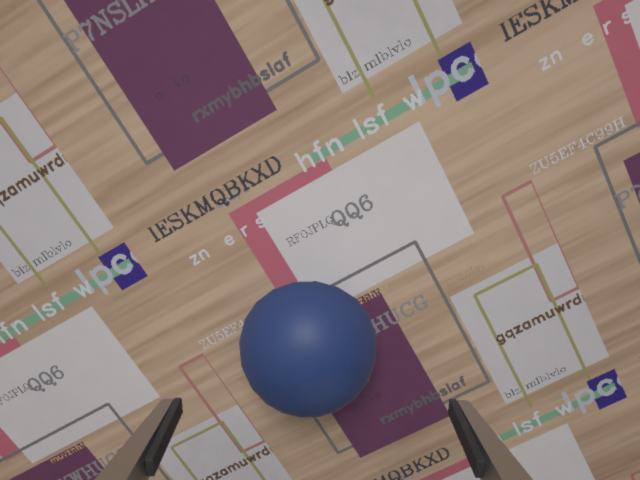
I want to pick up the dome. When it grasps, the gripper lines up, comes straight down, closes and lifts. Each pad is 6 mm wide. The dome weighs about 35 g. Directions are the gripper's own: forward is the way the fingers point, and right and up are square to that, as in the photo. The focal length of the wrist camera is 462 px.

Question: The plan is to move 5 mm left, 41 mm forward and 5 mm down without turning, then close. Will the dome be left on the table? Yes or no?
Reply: No

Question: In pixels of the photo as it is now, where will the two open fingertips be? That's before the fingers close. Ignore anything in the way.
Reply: (199, 356) and (410, 357)

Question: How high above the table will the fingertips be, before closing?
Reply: 9 mm

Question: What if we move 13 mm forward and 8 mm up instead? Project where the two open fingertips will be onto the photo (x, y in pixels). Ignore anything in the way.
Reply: (191, 362) and (440, 363)

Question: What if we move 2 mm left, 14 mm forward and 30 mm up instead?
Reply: (181, 304) and (438, 306)
